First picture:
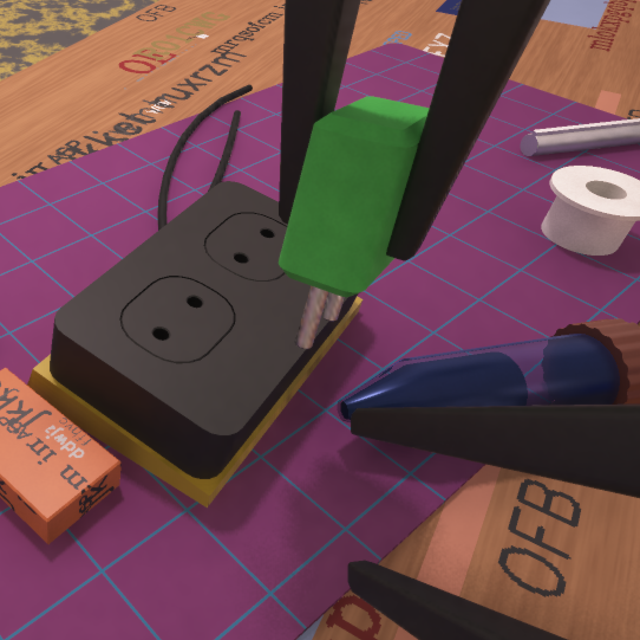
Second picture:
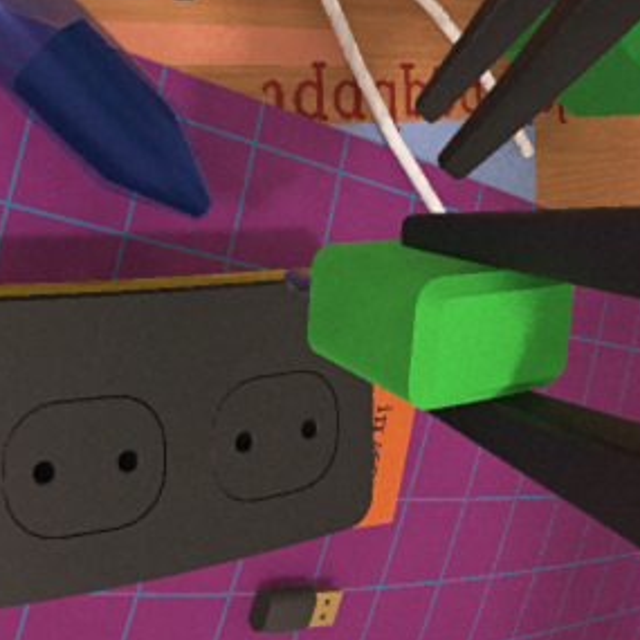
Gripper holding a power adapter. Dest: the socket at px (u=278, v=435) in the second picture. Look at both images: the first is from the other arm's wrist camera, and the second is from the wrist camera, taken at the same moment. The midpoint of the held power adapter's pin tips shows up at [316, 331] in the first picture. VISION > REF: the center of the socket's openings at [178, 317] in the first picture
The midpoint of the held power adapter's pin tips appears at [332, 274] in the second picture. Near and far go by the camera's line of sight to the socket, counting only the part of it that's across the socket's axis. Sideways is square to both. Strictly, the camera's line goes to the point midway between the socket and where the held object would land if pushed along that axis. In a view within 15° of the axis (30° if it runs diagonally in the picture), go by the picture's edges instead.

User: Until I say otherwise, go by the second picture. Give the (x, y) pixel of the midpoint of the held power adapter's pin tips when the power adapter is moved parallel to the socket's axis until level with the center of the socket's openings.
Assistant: [271, 274]

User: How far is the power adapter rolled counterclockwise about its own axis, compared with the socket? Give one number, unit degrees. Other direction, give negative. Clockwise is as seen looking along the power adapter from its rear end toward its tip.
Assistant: 0

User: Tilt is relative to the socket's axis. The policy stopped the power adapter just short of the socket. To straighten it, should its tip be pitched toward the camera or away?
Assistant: Its tip should be pitched toward the camera.

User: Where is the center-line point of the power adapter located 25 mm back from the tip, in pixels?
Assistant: [397, 298]

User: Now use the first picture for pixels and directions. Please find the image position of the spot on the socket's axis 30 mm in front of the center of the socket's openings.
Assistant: [201, 241]

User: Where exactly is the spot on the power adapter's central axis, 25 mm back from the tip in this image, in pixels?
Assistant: [343, 244]

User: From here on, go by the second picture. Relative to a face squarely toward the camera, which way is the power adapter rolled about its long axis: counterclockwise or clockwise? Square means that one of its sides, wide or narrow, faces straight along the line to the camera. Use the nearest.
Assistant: Counterclockwise

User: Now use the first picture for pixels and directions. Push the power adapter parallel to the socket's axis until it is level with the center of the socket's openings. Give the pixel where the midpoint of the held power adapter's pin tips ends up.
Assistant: [290, 382]

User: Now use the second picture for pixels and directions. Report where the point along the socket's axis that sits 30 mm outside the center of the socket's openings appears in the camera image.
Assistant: [366, 456]

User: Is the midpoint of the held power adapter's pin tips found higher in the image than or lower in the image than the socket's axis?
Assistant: Higher

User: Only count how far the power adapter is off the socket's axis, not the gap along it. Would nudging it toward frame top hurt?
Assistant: Yes
